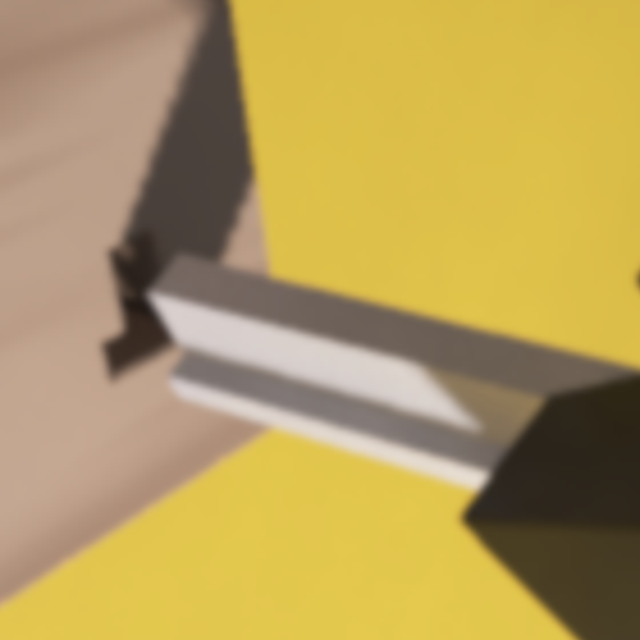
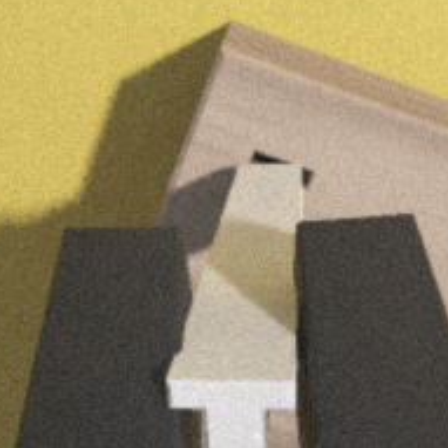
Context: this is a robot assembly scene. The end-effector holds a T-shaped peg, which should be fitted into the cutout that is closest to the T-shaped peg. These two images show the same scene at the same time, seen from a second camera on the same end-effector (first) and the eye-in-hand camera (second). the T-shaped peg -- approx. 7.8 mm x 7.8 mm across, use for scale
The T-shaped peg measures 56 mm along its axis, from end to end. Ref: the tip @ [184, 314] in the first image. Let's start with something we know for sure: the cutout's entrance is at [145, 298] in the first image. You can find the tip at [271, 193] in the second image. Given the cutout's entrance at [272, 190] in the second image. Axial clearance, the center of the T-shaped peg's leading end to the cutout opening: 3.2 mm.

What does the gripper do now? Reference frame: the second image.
Swing the T-shaped peg's rear end 2 degrees to the right and 2 degrees further from the camera, pivoting on its tip. Turn it 23 degrees clockwise, as seen from its rear end. Shift the T-shaped peg 0.7 mm further from the camera. Then slide it straight in.
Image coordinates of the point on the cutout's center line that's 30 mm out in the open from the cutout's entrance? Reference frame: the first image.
[516, 405]
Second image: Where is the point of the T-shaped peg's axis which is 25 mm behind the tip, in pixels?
[260, 263]
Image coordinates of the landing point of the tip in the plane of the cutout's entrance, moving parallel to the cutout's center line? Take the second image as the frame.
[271, 185]
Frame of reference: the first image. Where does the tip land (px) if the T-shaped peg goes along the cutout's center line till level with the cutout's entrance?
[151, 304]
